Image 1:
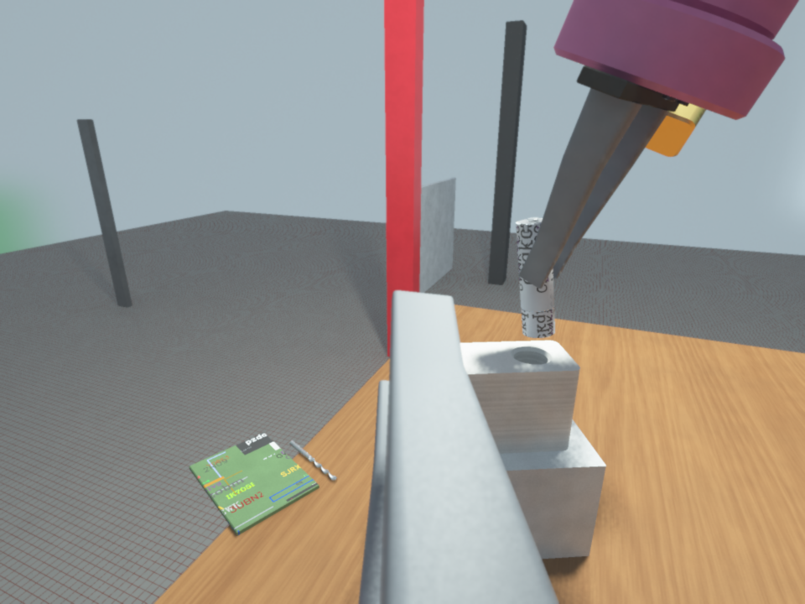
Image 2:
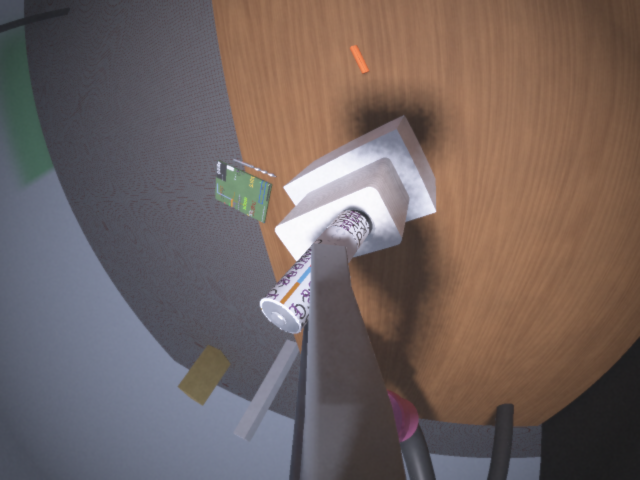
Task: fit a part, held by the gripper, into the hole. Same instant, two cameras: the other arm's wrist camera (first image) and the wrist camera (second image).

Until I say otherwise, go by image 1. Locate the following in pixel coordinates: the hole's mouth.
[531, 355]
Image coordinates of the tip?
[538, 332]
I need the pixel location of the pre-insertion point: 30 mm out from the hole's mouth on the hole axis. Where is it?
[536, 306]
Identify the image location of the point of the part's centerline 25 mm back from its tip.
[536, 291]
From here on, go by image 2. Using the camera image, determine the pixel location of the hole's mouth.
[355, 226]
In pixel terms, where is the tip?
[353, 225]
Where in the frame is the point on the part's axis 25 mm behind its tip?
[330, 253]
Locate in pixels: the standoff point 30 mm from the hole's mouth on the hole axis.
[339, 258]
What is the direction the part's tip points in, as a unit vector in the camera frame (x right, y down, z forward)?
[0.49, -0.55, 0.68]
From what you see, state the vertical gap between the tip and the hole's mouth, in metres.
0.0114
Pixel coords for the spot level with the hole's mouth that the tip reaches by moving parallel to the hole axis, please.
[358, 214]
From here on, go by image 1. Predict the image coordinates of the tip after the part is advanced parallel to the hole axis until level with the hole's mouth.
[536, 350]
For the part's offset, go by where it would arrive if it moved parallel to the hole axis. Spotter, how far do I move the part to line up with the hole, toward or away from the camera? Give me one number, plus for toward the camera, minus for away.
+7.5 mm
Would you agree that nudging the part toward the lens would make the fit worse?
No
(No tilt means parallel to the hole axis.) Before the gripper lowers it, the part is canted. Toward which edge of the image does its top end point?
Left
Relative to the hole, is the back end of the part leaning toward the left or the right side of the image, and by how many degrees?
Toward the left side, 8 degrees
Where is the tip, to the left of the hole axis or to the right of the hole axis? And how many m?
0.0028 m right
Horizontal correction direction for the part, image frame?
left
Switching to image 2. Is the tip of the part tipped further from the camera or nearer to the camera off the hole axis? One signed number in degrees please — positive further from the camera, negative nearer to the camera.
-4
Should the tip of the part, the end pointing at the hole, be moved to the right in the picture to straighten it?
No
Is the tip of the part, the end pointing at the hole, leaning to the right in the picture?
Yes
